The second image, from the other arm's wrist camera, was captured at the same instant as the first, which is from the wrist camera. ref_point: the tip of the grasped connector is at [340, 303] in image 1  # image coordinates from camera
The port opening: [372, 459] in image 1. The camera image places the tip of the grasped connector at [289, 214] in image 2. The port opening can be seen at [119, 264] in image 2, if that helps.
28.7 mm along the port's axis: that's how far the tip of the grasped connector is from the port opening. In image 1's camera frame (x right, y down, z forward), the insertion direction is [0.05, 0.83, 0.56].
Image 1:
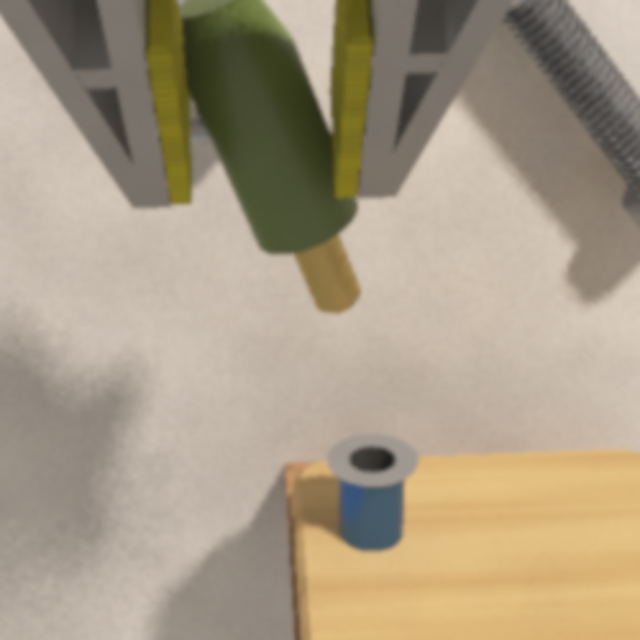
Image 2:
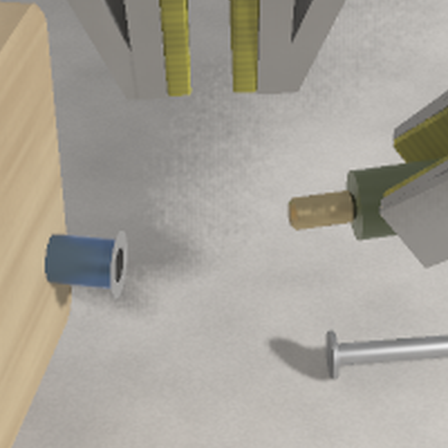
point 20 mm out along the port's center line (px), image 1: [374, 325]
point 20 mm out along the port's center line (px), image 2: [233, 275]
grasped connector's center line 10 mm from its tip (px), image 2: [348, 206]
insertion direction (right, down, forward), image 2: [-0.98, -0.10, 0.19]
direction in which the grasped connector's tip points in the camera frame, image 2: [-0.99, 0.14, -0.05]
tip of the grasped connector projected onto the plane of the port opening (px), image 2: [122, 200]
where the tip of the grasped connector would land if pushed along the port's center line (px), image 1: [341, 507]
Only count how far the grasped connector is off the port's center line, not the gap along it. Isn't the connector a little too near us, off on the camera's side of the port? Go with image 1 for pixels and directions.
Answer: Yes
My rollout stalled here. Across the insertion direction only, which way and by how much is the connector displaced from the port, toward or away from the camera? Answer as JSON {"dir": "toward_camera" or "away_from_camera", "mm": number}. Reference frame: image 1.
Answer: {"dir": "toward_camera", "mm": 10.4}
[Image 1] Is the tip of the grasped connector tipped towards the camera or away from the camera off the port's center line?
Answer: away
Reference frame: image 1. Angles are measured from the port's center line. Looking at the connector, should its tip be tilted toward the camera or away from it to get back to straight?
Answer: toward
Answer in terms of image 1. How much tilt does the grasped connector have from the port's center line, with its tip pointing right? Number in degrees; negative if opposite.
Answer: +19
